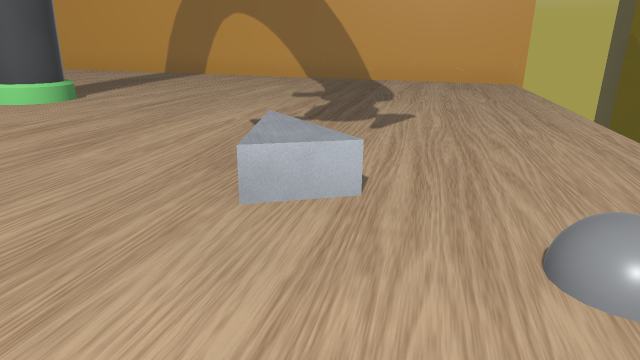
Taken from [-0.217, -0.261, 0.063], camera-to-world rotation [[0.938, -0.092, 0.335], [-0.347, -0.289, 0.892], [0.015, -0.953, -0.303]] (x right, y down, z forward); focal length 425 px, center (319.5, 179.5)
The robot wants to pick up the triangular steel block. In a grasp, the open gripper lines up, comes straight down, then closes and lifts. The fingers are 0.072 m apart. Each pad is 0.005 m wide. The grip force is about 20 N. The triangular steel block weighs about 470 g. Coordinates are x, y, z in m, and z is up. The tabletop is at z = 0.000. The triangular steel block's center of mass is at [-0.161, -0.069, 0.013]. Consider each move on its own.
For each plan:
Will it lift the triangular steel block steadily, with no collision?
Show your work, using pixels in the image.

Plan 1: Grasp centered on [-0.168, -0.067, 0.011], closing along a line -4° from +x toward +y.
Open fingertips: [195, 160] and [343, 151]
Their height above the table: 0.011 m
Way in: clear.
The fingers overlap it by 0.014 m from their tips.
Width at the pads: 0.034 m
Once gripped, the pads press on it about 15° from head-on.
Weight: about 470 g
Center of mass: [288, 153], 0.002 m horizontally from the middle of where it's gripped
The pads can hold that.
Answer: Yes.

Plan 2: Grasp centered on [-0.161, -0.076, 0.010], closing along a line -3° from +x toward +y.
Open fingertips: [214, 166] and [363, 157]
Their height above the table: 0.010 m
Way in: clear.
The fingers overlap it by 0.015 m from their tips.
Width at the pads: 0.040 m
Once gripped, the pads press on it about 15° from head-on.
Weight: about 470 g
Center of mass: [288, 153], 0.007 m horizontally from the middle of where it's gripped
The pads can hold that.
Answer: Yes.

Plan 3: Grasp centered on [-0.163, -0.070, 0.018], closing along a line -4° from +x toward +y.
Open fingertips: [207, 146] and [356, 139]
Their height above the table: 0.018 m
Way in: clear.
The fingers overlap it by 0.007 m from their tips.
Width at the pads: 0.036 m
Once gripped, the pads press on it about 15° from head-on.
Weight: about 470 g
Center of mass: [288, 153], 0.001 m horizontally from the middle of where it's gripped
The pads can hold that.
Answer: Yes.

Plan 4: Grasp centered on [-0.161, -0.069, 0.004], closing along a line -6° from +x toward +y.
Open fingertips: [213, 173] and [358, 165]
Their height above the table: 0.004 m
Way in: clear.
The fingers overlap it by 0.021 m from their tips.
Width at the pads: 0.035 m
Once gripped, the pads press on it about 15° from head-on.
Weight: about 470 g
Center of mass: [288, 153], 0.001 m horizontally from the middle of where it's gripped
The pads can hold that.
Answer: Yes.

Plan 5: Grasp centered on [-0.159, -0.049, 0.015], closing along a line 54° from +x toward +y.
Open fingertips: [251, 156] and [301, 128]
Their height above the table: 0.015 m
Way in: a finger hits the triangular steel block at [246, 135].
Answer: No.

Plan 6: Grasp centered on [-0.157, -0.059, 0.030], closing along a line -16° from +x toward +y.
Open fingertips: [216, 113] and [362, 114]
Their height above the table: 0.030 m
Way in: clear.
Between the pads: nothing. They close 0.005 m short of it.
Answer: No.

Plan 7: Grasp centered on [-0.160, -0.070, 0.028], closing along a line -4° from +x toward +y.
Open fingertips: [212, 124] and [362, 119]
Their height above the table: 0.028 m
Way in: clear.
Between the pads: nothing. They close 0.003 m short of it.
Answer: No.

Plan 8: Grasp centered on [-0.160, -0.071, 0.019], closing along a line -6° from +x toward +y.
Open fingertips: [213, 143] and [363, 138]
Their height above the table: 0.019 m
Way in: clear.
The fingers overlap it by 0.006 m from their tips.
Width at the pads: 0.037 m
Once gripped, the pads press on it about 15° from head-on.
Weight: about 470 g
Center of mass: [288, 153], 0.002 m horizontally from the middle of where it's gripped
The pads can hold that.
Answer: Yes.
